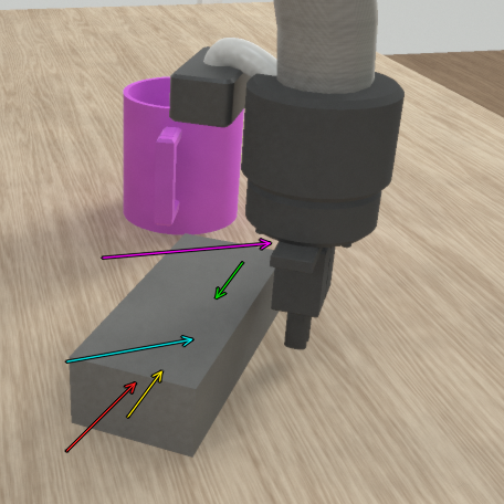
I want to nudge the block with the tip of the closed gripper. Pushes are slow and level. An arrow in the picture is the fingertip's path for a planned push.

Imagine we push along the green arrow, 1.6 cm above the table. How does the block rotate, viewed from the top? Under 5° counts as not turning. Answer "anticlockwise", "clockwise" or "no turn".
no turn

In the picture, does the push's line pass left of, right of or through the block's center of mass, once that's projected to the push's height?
Through it

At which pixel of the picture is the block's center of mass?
[188, 329]

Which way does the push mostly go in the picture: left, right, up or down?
down

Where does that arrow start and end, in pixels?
From [242, 262] to [216, 297]
